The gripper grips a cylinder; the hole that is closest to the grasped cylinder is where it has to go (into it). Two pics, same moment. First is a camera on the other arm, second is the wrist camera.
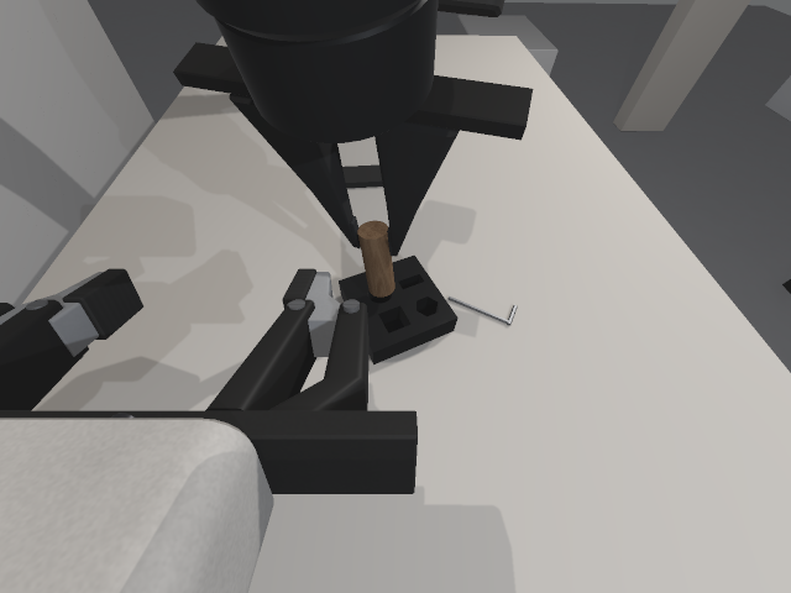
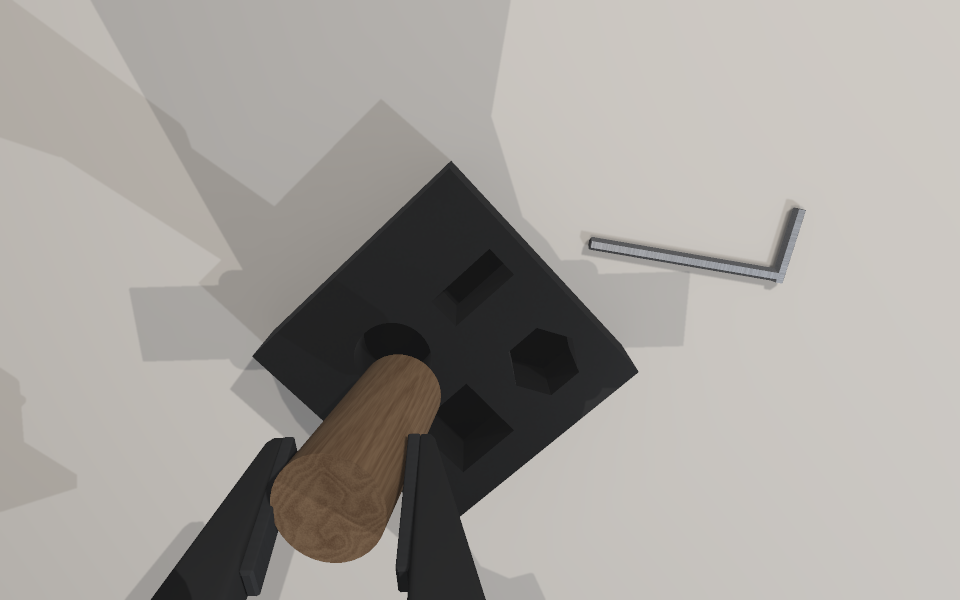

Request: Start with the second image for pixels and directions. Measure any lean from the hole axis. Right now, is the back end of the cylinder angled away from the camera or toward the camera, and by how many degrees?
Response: Toward the camera, 2 degrees

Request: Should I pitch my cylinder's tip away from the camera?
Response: No.

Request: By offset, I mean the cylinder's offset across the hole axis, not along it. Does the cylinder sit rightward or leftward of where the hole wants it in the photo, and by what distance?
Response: Rightward, 3.7 mm

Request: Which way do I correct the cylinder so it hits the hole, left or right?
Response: left

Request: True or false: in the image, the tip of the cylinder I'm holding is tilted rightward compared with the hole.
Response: True

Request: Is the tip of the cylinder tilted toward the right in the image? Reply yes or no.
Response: yes

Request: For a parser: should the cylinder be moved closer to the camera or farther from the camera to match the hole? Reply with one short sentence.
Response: It should be moved closer to the camera.

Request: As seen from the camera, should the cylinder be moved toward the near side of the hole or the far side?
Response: near
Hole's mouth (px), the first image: x=380, y=292
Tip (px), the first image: x=381, y=287
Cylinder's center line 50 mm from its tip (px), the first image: x=373, y=230
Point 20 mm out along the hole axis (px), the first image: x=379, y=275
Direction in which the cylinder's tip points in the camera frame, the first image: [0.08, 0.68, 0.73]
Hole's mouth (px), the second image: x=392, y=359
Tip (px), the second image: x=400, y=393
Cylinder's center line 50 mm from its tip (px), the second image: x=329, y=506
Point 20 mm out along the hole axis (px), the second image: x=383, y=394
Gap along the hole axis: 12.1 mm
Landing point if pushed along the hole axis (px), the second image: x=405, y=372
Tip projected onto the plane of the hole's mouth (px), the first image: x=382, y=297

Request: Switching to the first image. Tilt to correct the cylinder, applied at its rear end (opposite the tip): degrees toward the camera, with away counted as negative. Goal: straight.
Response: 6°

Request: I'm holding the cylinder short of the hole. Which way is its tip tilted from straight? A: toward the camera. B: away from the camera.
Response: A
